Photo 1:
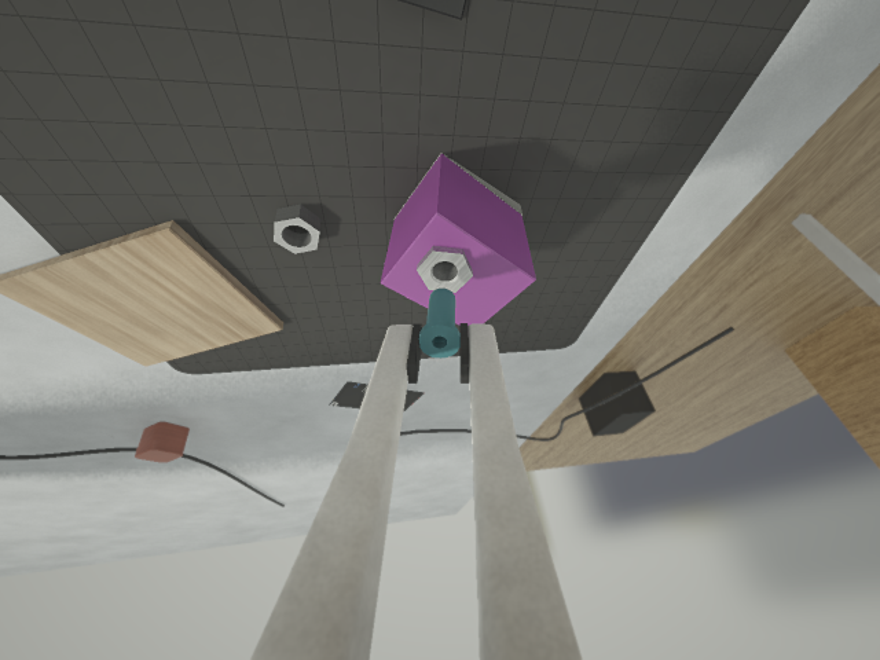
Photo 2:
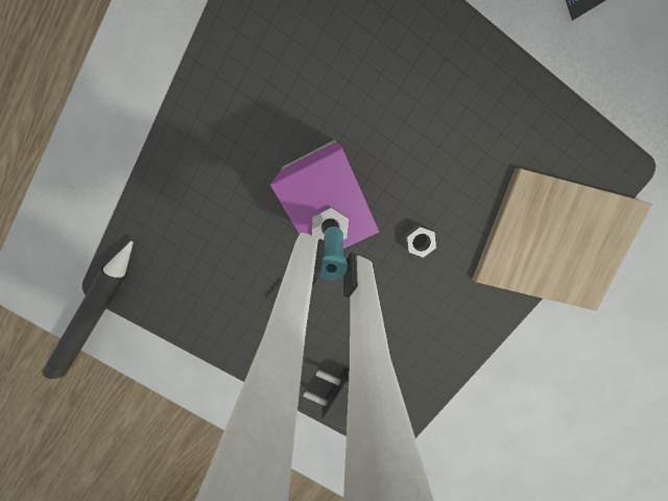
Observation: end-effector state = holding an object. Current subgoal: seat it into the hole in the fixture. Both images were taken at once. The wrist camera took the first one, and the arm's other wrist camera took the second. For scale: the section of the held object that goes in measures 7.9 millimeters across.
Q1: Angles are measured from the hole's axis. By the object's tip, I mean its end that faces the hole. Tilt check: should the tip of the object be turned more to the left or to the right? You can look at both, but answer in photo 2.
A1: left

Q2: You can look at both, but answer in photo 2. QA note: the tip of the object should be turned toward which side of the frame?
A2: Left

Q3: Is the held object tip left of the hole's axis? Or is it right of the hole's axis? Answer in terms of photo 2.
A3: Right

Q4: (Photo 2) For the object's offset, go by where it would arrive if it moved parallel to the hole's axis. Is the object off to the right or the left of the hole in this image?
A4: The right

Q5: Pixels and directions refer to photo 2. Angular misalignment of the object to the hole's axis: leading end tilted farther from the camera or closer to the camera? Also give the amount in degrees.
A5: Closer, 10 degrees

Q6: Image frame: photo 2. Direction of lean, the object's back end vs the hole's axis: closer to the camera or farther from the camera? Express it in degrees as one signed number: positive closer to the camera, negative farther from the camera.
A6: -10
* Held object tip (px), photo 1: (442, 299)
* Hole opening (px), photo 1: (444, 272)
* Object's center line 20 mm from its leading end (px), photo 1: (439, 339)
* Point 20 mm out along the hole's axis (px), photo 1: (443, 317)
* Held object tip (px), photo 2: (333, 235)
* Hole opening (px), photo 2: (330, 227)
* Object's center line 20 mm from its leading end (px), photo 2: (331, 265)
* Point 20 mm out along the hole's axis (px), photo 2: (332, 246)
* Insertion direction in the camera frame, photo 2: [-0.08, -0.42, 0.90]
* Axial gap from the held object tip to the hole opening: 11.1 mm
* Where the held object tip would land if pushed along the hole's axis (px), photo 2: (332, 225)
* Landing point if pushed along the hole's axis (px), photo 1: (443, 276)
